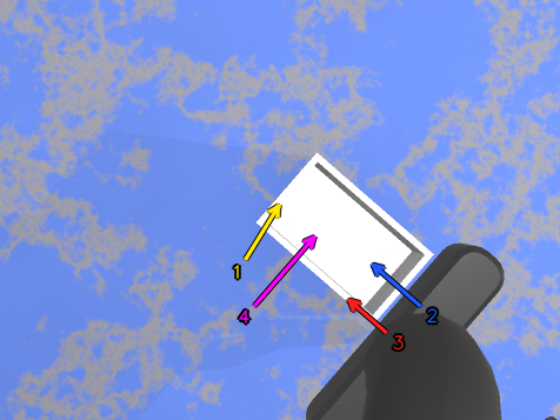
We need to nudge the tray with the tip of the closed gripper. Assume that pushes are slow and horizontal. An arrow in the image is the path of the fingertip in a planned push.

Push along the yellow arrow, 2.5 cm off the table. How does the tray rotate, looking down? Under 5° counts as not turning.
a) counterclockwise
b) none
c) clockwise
c
